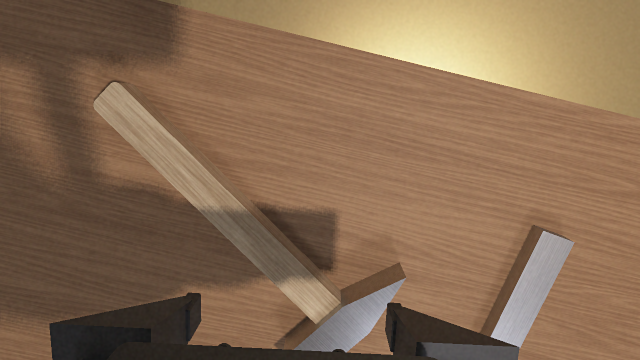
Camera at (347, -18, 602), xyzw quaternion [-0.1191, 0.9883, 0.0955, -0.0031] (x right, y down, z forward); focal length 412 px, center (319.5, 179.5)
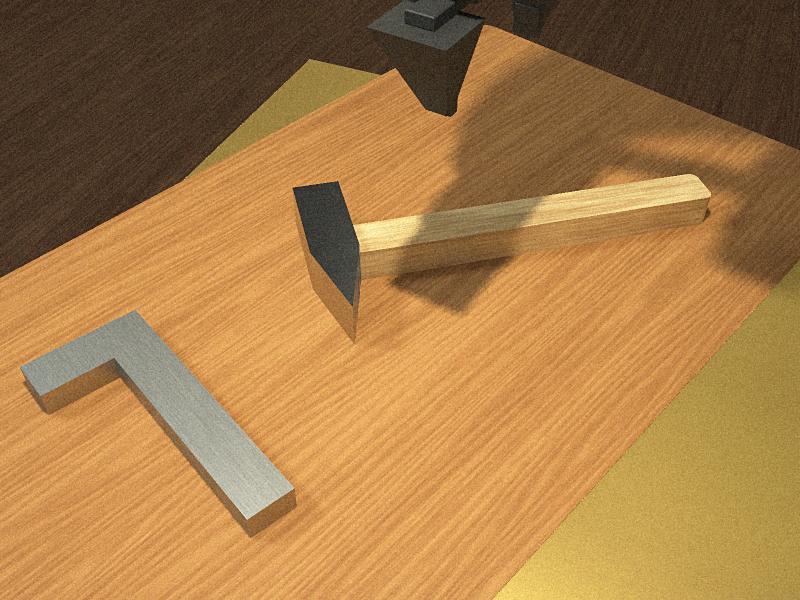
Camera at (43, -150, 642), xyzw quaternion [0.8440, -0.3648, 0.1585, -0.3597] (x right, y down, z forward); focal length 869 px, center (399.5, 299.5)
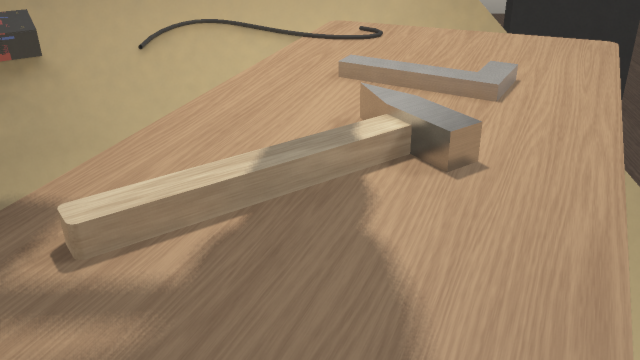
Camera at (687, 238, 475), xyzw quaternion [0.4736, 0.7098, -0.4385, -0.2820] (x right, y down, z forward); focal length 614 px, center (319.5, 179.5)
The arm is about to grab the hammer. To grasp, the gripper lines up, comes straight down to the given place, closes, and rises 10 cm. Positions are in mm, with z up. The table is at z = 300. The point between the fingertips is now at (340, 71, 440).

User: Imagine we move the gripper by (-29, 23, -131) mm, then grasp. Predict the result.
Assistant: A finger hits the hammer on the way in.

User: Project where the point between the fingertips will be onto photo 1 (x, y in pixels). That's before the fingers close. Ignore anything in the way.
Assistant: (338, 260)

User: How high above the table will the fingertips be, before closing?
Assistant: 9 mm
